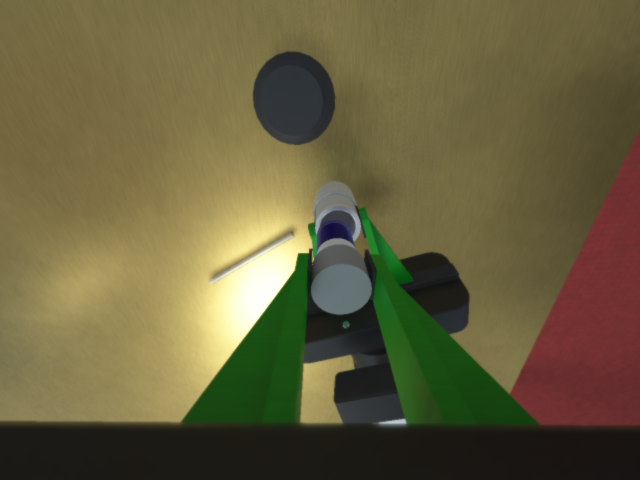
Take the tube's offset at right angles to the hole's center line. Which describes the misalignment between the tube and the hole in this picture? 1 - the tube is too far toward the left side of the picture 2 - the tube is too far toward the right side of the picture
1

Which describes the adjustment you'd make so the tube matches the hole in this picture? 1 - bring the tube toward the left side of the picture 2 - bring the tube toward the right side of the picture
2

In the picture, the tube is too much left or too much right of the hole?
Too much left
